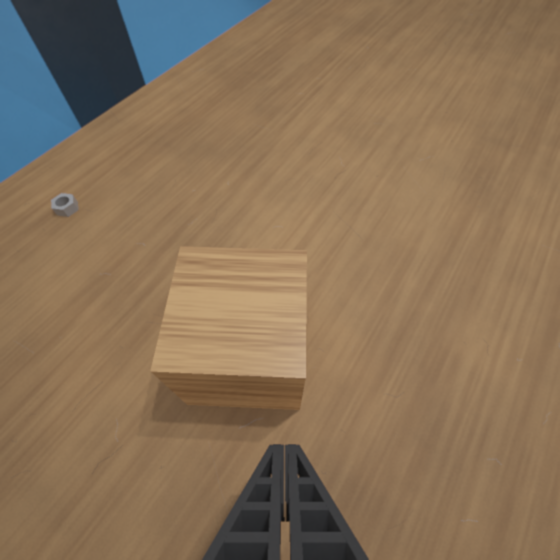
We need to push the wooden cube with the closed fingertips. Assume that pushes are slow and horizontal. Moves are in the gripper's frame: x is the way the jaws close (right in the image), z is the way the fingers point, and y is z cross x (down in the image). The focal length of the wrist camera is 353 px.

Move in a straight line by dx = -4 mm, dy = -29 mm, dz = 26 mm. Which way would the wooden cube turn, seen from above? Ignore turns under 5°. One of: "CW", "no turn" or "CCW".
CCW

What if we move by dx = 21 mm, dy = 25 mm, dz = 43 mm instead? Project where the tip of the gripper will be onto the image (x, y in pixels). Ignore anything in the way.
(324, 439)

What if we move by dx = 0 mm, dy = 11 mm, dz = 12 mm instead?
(284, 456)

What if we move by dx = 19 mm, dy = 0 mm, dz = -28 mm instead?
(347, 514)

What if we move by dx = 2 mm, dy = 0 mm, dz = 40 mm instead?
(289, 397)
